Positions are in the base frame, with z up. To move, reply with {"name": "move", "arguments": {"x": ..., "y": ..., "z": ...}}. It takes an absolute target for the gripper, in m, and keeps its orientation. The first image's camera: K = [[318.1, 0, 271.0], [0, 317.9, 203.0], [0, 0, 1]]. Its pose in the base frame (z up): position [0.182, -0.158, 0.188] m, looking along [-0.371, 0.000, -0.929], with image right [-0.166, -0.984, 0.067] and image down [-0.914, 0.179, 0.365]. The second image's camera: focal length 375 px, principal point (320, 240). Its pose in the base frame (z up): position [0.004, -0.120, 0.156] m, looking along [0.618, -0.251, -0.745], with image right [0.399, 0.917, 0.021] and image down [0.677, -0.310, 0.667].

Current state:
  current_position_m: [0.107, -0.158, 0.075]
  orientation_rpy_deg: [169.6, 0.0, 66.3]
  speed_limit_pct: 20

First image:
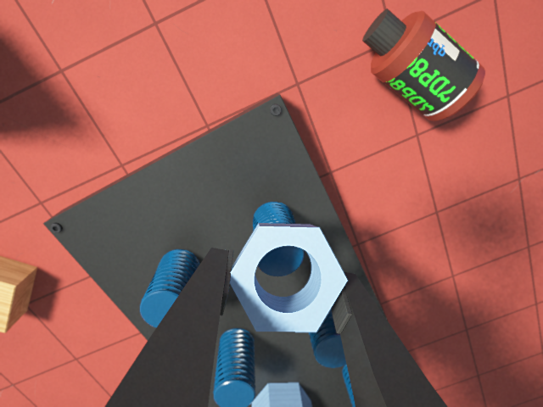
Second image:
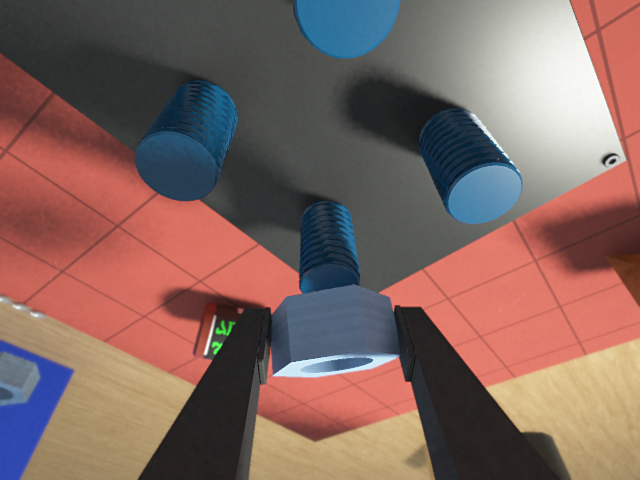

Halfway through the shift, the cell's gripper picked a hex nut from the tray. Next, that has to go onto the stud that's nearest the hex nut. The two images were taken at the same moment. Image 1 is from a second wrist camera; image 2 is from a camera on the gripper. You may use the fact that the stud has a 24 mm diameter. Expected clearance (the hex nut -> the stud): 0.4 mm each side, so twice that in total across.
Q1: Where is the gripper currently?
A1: [0.107, -0.158, 0.075]

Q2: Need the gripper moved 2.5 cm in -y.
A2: {"name": "move", "arguments": {"x": 0.107, "y": -0.183, "z": 0.075}}

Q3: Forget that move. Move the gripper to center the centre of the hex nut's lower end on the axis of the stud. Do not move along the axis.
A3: {"name": "move", "arguments": {"x": 0.107, "y": -0.157, "z": 0.075}}
